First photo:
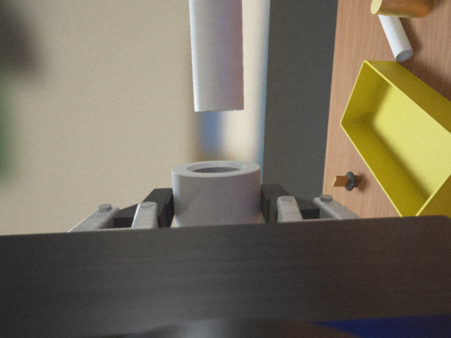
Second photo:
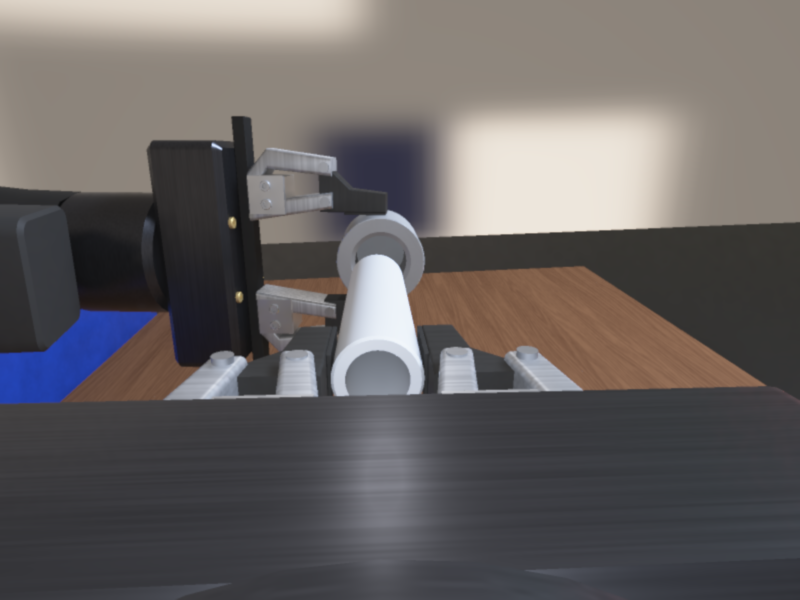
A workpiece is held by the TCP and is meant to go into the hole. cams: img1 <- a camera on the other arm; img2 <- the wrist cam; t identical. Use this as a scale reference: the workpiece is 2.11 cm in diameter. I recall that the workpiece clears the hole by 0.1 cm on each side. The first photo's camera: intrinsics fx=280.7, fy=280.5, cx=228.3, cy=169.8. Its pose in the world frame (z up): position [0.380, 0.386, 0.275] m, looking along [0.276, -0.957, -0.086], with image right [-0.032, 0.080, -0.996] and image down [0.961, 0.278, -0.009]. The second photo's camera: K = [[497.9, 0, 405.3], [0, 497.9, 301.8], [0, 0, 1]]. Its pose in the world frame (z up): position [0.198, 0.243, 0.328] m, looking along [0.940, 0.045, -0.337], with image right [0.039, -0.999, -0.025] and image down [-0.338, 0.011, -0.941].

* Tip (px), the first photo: (219, 110)
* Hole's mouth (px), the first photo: (216, 167)
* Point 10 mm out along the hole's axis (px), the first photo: (215, 144)
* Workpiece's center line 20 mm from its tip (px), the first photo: (217, 61)
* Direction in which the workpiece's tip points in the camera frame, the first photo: [0.03, 0.98, 0.18]
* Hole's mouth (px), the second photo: (380, 262)
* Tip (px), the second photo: (376, 280)
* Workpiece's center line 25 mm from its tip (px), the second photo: (376, 297)
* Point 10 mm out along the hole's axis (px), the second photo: (381, 266)
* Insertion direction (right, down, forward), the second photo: [-0.06, -0.28, 0.96]
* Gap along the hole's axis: 25 mm
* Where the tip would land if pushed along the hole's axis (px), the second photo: (376, 267)
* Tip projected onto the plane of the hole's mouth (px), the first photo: (221, 167)
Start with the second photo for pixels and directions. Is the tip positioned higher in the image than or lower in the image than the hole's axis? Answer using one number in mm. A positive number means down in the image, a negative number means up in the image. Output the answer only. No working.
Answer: 2
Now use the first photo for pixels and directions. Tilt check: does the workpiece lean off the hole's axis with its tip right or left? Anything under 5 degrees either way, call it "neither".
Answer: neither
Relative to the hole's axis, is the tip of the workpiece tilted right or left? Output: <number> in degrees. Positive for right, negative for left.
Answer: 0
